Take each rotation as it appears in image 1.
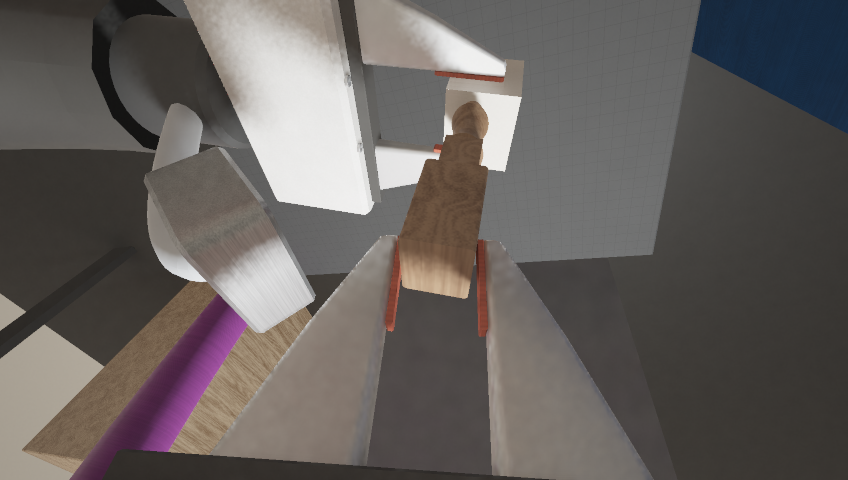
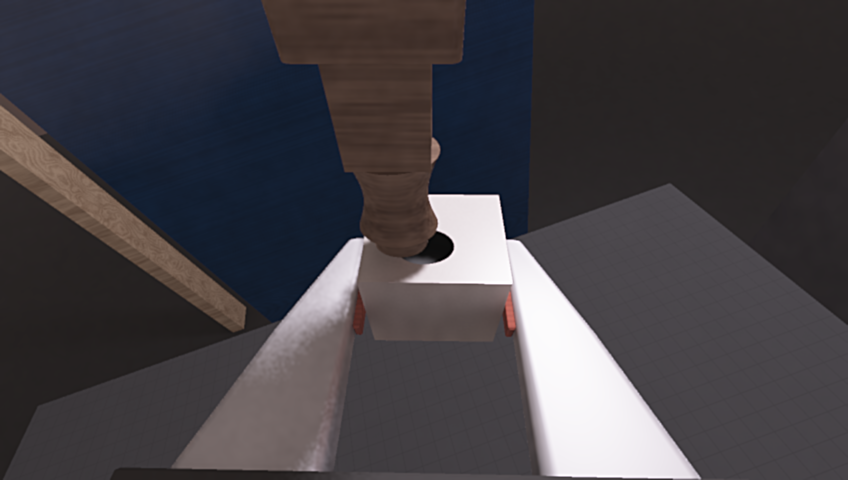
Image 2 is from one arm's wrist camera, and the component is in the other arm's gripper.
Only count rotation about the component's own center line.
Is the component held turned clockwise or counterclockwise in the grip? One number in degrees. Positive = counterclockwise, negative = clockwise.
0.0
